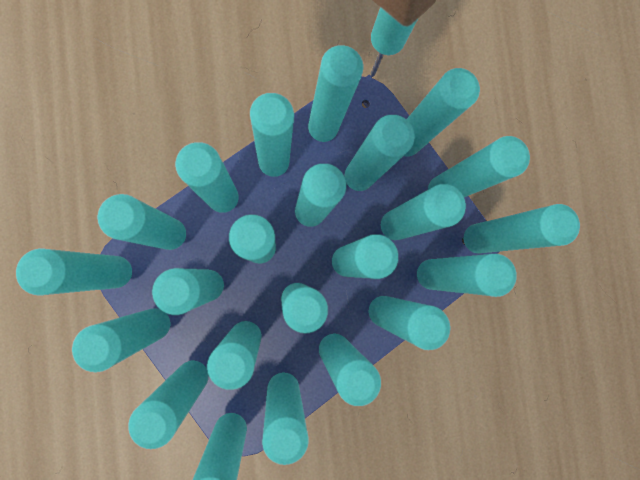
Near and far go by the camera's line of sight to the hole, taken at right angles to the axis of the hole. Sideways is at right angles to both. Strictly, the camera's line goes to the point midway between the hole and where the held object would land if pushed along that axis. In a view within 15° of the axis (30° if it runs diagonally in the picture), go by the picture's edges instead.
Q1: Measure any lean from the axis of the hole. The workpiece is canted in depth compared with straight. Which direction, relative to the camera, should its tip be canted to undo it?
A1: Toward the camera
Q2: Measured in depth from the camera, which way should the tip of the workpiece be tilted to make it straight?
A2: Toward the camera
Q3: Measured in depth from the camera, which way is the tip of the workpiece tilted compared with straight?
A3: Away from the camera
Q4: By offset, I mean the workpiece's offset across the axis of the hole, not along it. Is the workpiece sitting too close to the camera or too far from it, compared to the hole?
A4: Too far
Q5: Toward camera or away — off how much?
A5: 6.6 mm away from the camera.
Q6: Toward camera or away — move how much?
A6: 6.6 mm toward the camera.
